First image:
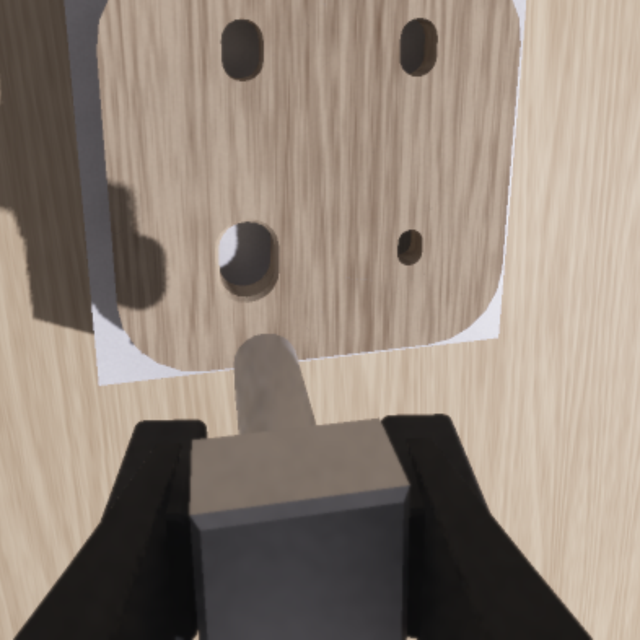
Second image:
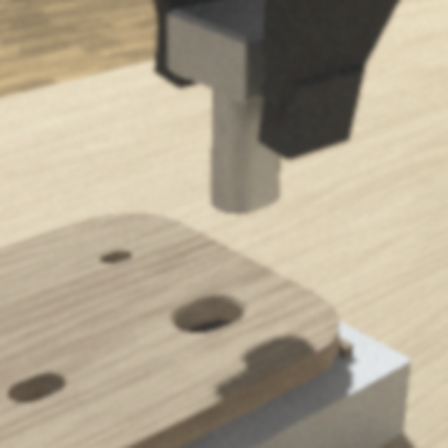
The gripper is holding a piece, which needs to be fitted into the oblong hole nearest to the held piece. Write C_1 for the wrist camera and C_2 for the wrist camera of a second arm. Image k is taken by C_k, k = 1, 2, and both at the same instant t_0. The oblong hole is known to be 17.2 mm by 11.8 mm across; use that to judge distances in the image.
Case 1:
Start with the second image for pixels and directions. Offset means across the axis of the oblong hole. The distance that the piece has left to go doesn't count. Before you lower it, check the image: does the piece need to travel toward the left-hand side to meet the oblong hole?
Yes
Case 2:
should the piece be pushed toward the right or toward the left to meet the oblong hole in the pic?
toward the left
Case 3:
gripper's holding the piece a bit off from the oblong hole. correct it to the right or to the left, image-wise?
to the left
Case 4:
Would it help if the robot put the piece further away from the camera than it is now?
No
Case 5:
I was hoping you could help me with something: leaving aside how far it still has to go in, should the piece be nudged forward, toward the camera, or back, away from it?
forward
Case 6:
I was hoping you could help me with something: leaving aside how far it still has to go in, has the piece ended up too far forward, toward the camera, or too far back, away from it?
back
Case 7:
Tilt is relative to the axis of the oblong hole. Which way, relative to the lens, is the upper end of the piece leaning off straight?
Toward the lens
